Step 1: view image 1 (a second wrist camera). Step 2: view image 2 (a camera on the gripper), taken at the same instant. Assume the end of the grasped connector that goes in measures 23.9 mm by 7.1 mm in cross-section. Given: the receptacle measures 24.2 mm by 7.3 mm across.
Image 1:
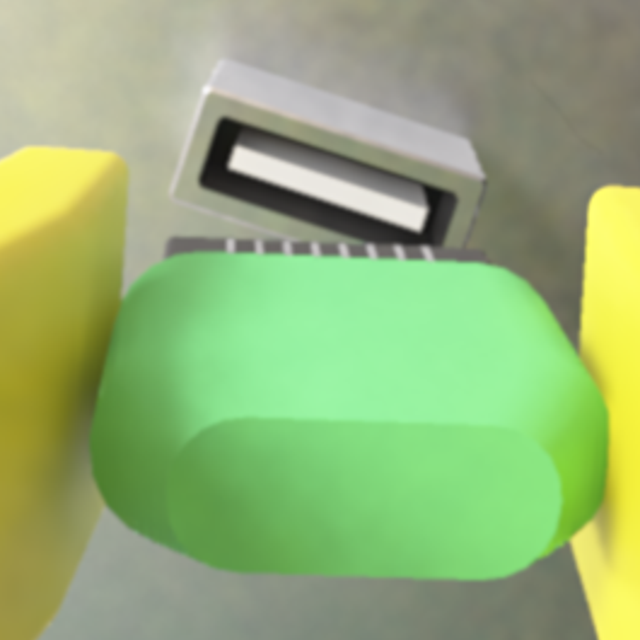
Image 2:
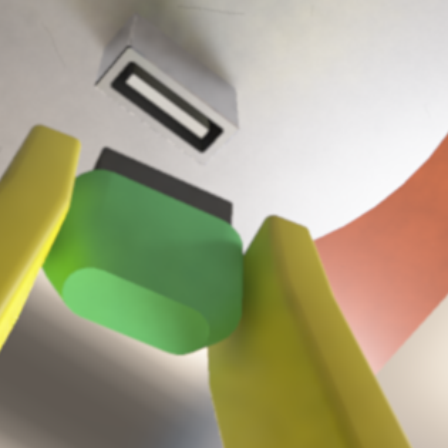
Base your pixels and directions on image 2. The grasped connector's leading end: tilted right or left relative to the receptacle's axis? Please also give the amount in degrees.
right, 4 degrees

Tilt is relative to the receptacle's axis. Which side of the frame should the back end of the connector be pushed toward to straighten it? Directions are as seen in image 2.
Right

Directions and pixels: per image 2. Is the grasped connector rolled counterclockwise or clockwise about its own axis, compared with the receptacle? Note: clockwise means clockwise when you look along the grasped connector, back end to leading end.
counterclockwise

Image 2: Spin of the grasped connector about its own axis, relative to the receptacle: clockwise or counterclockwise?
counterclockwise

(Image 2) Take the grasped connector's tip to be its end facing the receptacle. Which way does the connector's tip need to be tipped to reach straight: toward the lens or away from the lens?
Toward the lens, by 3°.

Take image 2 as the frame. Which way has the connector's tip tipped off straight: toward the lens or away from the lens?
Away from the lens, by 3°.
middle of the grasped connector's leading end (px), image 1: (324, 288)
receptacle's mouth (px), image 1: (327, 190)
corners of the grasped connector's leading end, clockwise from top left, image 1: (165, 234), (487, 248), (480, 341), (159, 328)
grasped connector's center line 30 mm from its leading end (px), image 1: (359, 465)
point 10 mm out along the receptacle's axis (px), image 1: (327, 216)
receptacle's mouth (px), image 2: (167, 108)
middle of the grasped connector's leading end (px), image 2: (161, 190)
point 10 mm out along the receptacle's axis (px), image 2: (165, 131)
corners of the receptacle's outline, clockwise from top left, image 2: (130, 59), (226, 130), (202, 154), (107, 85)
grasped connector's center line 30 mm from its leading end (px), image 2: (139, 295)
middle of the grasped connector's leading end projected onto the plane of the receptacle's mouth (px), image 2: (167, 108)
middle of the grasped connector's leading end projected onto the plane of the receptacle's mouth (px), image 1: (327, 190)

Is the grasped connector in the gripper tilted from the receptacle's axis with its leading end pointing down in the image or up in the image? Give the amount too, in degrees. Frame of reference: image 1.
up, 1 degree
